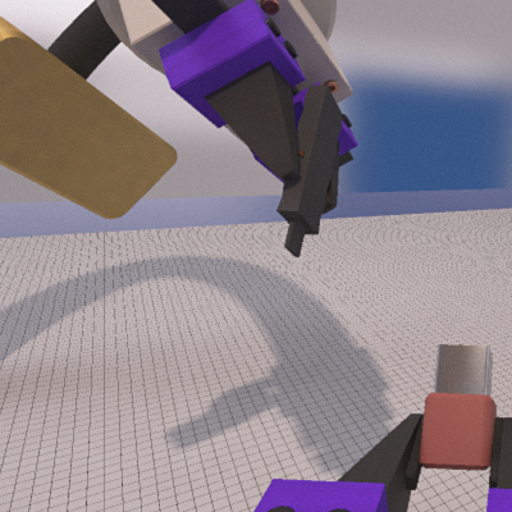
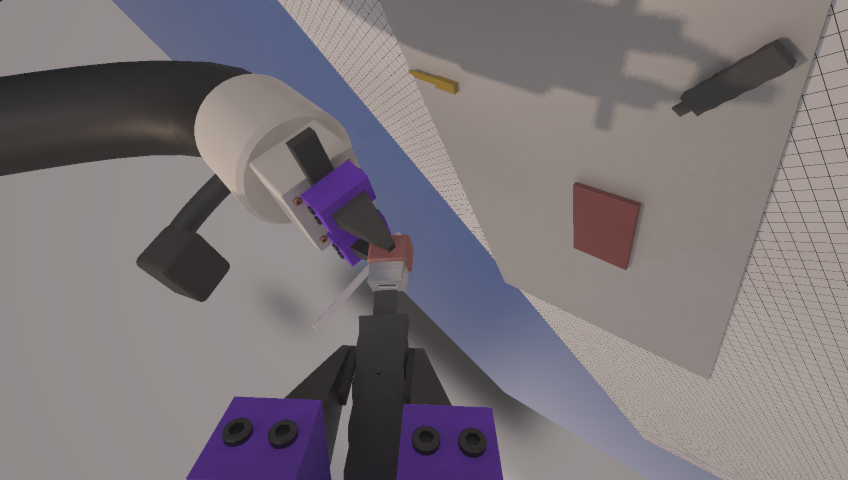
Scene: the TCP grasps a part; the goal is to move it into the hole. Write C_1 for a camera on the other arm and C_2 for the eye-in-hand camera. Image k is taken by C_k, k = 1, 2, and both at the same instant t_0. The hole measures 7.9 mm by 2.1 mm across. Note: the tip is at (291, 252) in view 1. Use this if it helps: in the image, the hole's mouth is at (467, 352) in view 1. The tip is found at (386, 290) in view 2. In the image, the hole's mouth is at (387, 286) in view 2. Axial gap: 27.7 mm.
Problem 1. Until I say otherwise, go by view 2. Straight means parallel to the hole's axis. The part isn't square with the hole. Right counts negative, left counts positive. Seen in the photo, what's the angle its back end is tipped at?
-3°
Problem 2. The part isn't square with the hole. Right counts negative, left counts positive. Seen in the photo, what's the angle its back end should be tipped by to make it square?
3°
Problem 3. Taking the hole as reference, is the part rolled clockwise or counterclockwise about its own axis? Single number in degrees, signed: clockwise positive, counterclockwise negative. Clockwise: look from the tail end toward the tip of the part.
2
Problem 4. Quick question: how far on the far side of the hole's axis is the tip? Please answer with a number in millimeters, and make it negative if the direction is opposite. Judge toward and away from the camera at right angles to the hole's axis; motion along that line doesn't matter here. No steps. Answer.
-53.4
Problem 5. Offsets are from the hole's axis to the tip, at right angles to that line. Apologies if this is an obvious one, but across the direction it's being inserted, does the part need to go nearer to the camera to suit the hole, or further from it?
further
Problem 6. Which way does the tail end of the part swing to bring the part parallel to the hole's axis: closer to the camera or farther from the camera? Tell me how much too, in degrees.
1° farther
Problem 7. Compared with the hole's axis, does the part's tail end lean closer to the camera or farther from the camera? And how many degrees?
1° closer
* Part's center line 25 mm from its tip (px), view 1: (309, 173)
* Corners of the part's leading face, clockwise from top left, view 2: (374, 290), (397, 289), (397, 290), (375, 292)
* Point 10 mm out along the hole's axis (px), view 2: (384, 306)
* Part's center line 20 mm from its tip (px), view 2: (382, 356)
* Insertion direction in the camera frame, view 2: [0.06, -0.83, 0.55]
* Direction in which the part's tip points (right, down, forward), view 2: [0.00, -0.83, 0.56]
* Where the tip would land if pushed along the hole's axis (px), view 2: (395, 217)
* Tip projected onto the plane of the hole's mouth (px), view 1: (271, 354)
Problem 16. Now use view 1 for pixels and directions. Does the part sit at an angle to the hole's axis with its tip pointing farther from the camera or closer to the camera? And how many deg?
3° closer
